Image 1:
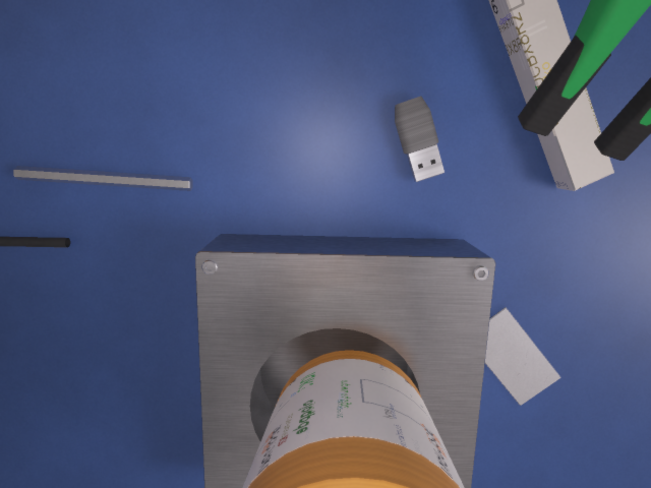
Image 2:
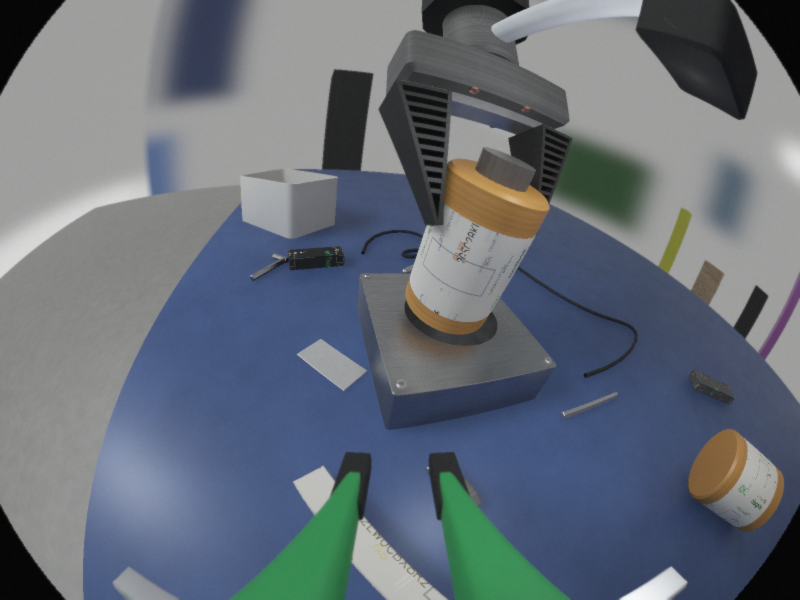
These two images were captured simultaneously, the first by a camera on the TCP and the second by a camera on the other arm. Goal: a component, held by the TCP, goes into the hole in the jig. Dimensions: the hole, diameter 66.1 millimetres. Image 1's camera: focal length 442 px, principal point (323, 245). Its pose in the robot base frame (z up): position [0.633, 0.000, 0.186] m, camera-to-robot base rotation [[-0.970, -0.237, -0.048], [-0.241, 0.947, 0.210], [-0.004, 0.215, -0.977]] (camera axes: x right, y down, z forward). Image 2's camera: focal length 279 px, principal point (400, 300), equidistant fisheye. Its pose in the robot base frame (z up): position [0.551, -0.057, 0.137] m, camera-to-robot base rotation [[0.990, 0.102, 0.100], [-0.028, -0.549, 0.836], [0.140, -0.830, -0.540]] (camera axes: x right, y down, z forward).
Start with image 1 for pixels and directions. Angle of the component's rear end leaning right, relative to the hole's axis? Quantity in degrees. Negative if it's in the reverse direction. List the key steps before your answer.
Leading end at (350, 424)
30 mm back along its center line: (351, 466)
If it were straight, that would be at (355, 484)
The difference has a component of 2.9 px left
At about 3.27 px/mm, that's 2.9 / 3.27 = 0.9 mm
Its rear end leans asin(0.9 / 30) = 2° that way, so its leading end points right
Answer: -2
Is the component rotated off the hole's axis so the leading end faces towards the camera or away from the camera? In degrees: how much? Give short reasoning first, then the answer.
Leading end at (350, 424)
30 mm back along its center line: (351, 466)
If it were straight, that would be at (355, 484)
The difference has a component of 16.3 px towards the camera
At about 2.83 px/mm, that's 16.3 / 2.83 = 5.8 mm
Its rear end leans asin(5.8 / 30) = 11° that way, so its leading end points away from the camera
Answer: away, 11°
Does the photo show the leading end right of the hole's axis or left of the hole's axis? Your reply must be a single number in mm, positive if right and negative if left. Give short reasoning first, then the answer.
Leading end at (350, 424), hole at (335, 408)
Gap along the axis ≈ 6.6 mm
Pushed straight in, it lands at (349, 413)
Its miss has a component of 13.3 px right
Scale that way ≈ 2.59 px/mm
Offset = 13.3 / 2.59 = 5.1 mm
Answer: 5.1
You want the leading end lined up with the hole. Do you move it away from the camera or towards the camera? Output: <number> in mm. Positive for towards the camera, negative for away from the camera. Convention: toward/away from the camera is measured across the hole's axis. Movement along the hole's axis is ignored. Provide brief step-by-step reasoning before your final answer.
Image 1: leading end at (350, 424), hole at (335, 408)
Image 2: leading end at (445, 303), hole at (452, 313)
Let g be the gap along the axis, d the offset away from image 1's camera, and s the offset to the right in image 1
s ≈ 5.2 mm
In image 1 it looks 5.8 mm out along the axis: 0.54 g + 0.84 d - 0.02 s = 5.8
In image 2 it looks 5.0 mm out along the axis: 0.84 g + 0.43 d - 0.33 s = 5.0
Solving: g = 6.6 mm, d = 2.8 mm
Answer: 2.8
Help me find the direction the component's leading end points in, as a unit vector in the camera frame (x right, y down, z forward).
[0.05, -0.03, 1.00]
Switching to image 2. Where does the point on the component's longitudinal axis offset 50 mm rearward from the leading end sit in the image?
(474, 241)
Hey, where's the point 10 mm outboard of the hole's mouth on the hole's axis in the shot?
(455, 300)
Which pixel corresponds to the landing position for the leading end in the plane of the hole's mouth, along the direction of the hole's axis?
(443, 311)
